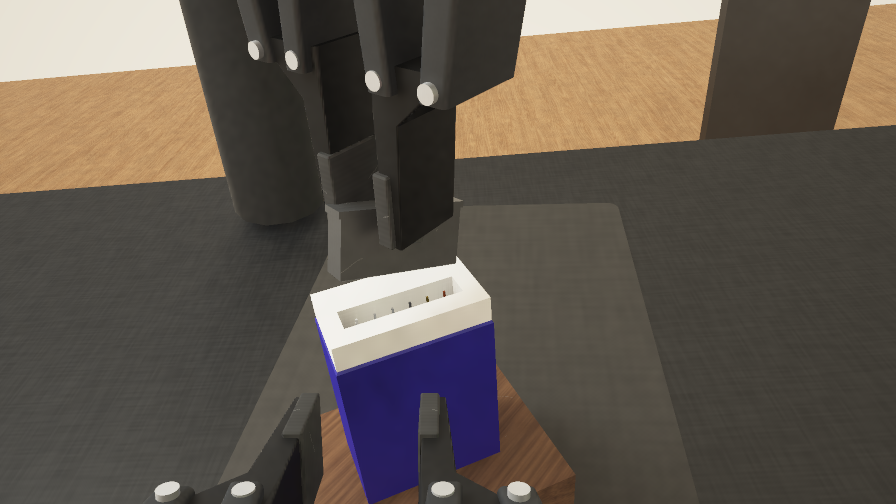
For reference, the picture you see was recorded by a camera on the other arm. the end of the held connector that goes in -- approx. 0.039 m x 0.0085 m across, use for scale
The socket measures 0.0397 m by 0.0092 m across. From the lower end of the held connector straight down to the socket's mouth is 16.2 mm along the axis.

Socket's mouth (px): [400, 301]
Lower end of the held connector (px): [394, 268]
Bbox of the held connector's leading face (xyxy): [327, 255, 456, 282]
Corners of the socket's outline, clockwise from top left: [336, 312], [451, 276], [463, 290], [344, 329]
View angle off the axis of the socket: 53°
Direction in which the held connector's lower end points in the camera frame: [-0.07, 0.95, 0.31]
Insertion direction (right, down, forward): [0.09, 0.83, 0.55]
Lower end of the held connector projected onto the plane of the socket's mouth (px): [401, 310]
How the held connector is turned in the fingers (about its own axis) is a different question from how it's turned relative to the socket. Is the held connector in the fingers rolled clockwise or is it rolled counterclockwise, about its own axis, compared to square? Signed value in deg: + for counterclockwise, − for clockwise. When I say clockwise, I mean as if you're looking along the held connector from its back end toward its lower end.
-18
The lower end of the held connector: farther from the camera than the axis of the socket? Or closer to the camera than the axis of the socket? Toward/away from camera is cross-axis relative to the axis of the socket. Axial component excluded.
Closer
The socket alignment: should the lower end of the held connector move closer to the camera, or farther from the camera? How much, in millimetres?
Farther, 5 mm
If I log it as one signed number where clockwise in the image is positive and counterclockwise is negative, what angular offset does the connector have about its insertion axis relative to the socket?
-12°
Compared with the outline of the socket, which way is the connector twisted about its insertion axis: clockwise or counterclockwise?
It's twisted counterclockwise.
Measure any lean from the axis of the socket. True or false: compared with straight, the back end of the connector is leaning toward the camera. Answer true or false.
false
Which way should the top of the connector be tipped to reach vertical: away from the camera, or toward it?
toward
